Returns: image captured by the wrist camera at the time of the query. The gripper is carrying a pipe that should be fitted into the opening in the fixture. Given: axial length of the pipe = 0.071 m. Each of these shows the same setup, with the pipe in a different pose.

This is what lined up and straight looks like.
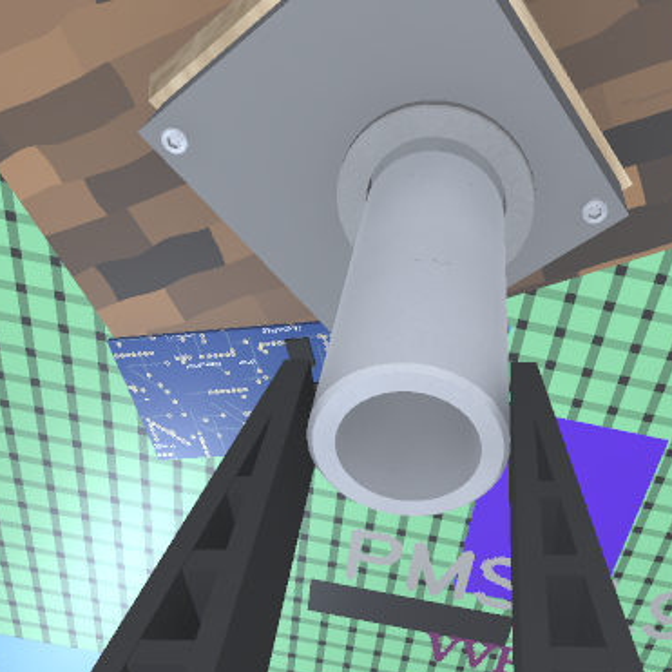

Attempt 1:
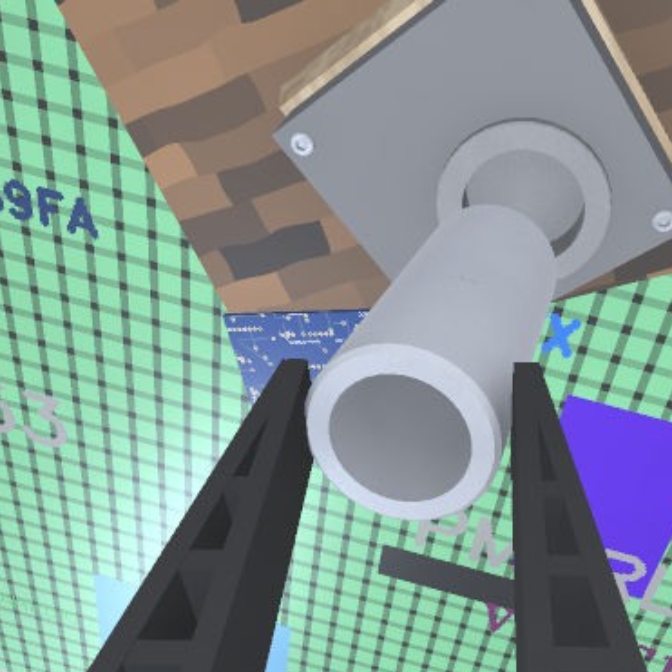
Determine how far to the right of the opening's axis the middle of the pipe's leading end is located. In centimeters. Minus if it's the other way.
-0.49
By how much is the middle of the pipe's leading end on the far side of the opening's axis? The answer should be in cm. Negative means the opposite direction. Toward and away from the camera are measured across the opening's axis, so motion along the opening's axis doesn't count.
+0.07
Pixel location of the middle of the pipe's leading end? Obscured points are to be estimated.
(489, 271)
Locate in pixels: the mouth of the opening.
(522, 210)
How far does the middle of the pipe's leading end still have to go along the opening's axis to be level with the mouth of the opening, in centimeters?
3.02 cm

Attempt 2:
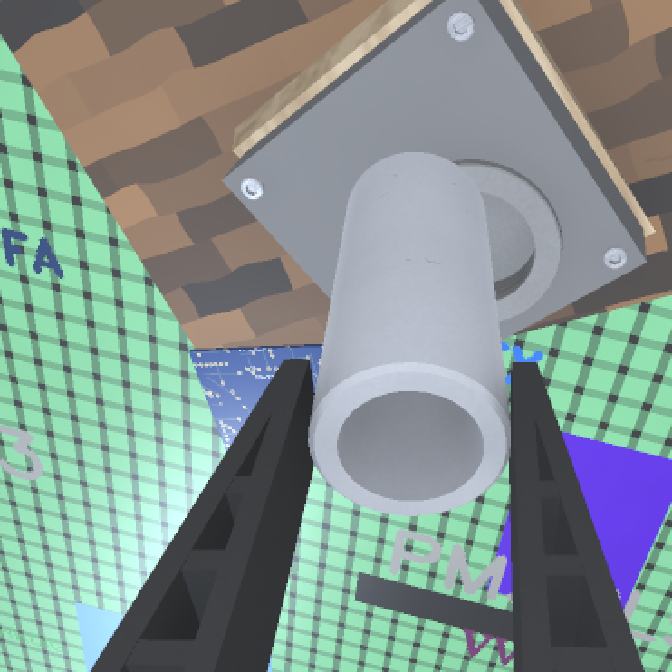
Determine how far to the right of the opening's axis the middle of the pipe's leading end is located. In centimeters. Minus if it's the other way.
-1.40
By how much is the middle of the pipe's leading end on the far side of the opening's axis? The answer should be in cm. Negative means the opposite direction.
-1.46
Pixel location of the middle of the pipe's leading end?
(416, 220)
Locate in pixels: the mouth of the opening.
(473, 249)
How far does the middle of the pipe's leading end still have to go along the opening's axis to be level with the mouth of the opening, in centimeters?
2.23 cm

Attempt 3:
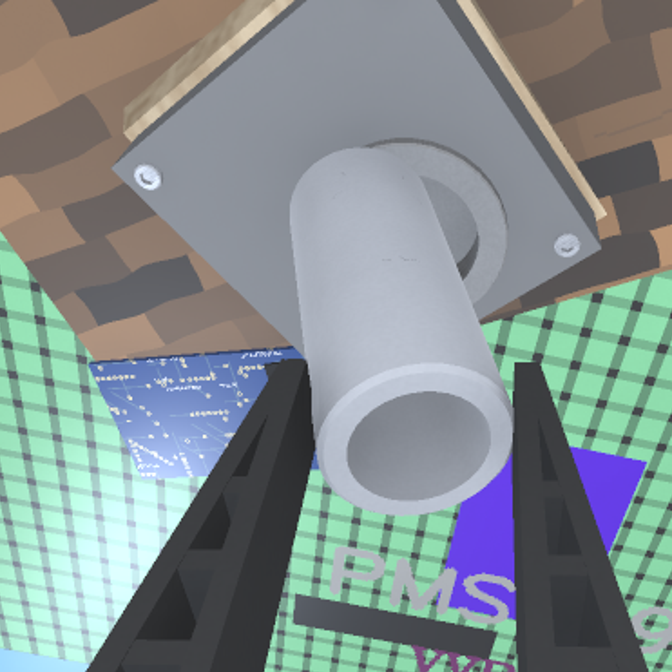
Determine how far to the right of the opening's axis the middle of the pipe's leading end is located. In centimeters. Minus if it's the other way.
-1.07
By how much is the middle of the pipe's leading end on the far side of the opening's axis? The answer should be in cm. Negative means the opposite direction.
-0.48
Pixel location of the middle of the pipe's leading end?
(361, 216)
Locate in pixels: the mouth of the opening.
(409, 240)
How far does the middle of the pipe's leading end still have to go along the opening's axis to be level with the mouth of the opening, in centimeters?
0.35 cm

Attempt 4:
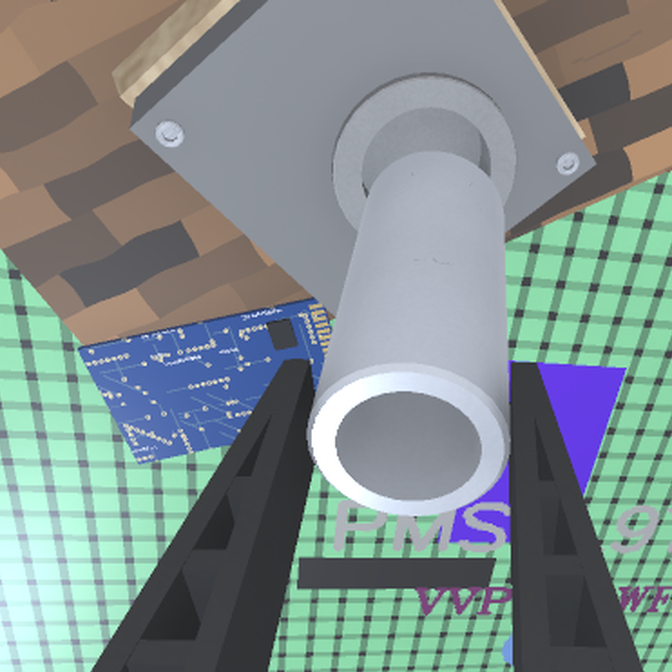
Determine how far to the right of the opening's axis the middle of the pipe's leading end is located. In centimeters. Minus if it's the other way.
-0.23
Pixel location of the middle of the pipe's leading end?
(434, 219)
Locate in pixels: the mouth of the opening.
(427, 173)
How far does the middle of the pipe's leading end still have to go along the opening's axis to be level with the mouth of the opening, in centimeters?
2.11 cm

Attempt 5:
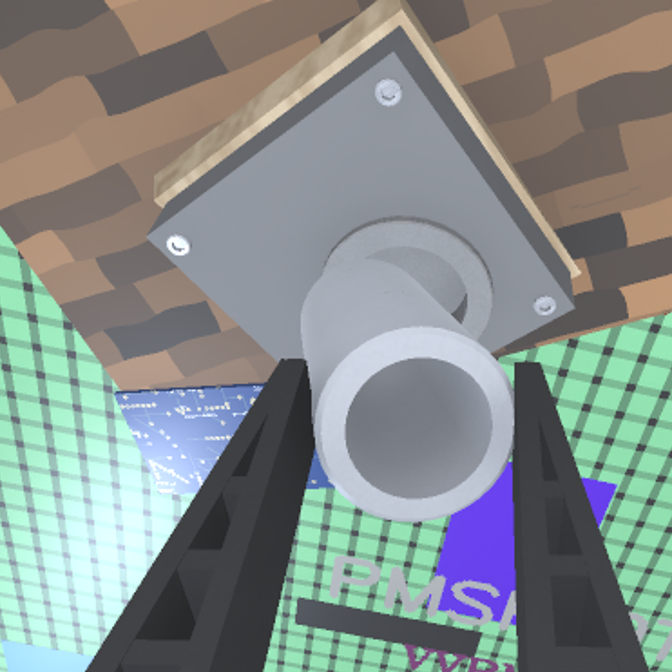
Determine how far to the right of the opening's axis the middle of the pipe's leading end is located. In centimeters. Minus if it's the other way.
-0.80
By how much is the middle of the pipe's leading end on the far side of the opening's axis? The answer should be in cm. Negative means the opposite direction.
-0.61
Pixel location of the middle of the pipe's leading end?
(367, 325)
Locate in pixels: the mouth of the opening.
(406, 300)
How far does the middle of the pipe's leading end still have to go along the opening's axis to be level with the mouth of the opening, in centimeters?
2.12 cm

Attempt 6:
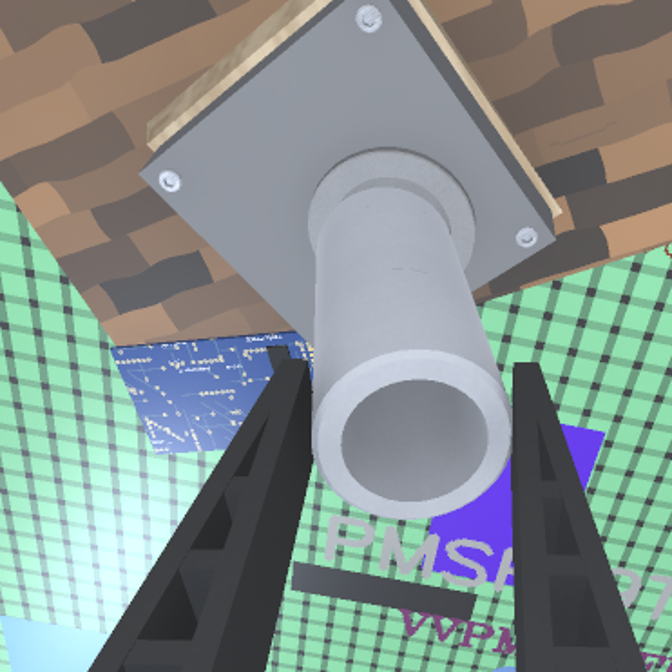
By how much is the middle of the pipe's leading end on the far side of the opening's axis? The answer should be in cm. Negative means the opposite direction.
-1.17
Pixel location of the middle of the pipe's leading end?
(385, 254)
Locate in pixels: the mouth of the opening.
(392, 234)
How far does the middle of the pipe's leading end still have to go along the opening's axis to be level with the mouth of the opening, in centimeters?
3.24 cm

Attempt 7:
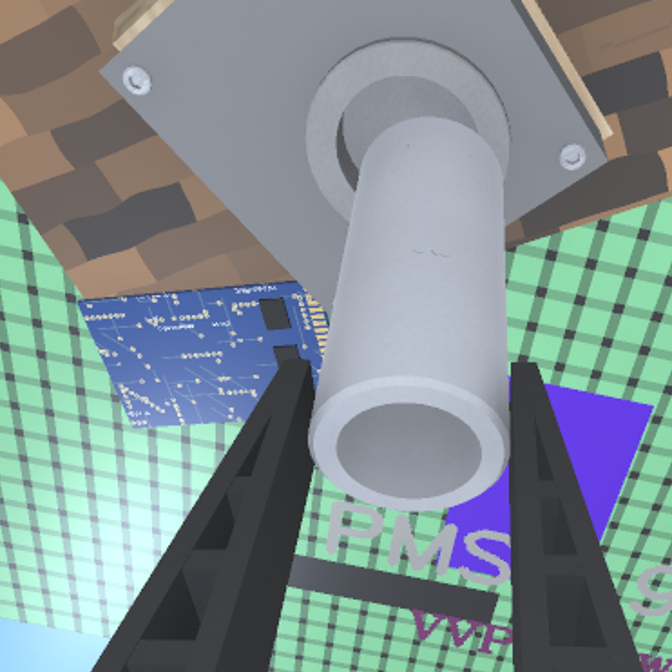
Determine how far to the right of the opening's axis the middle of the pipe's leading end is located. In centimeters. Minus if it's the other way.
+0.57
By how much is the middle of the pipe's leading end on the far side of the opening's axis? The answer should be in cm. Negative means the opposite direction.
+0.27
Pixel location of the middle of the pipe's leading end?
(431, 185)
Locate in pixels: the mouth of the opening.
(408, 151)
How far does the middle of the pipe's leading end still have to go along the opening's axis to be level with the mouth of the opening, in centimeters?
0.82 cm
